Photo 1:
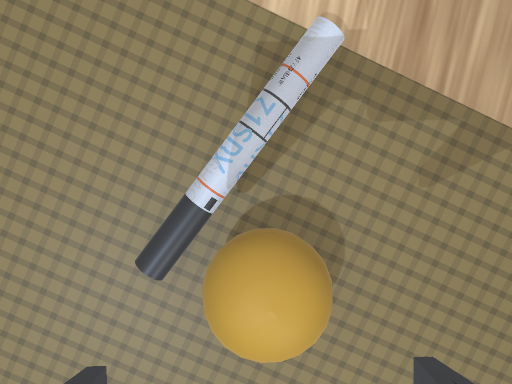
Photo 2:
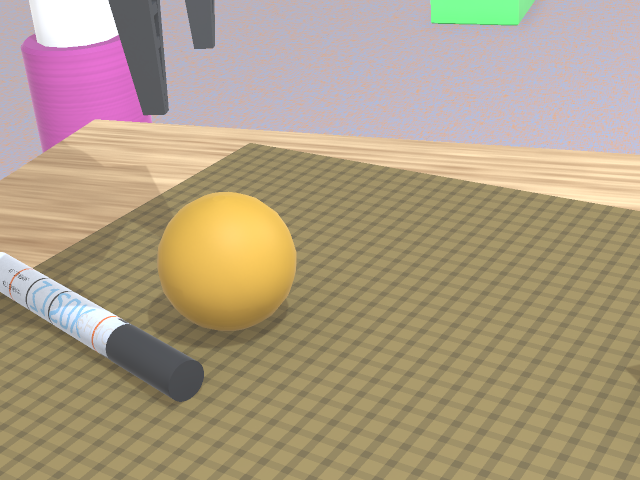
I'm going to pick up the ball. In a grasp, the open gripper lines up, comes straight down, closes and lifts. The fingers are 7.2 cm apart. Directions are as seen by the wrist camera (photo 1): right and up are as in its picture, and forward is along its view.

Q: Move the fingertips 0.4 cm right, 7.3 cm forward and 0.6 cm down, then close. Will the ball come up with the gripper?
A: Yes
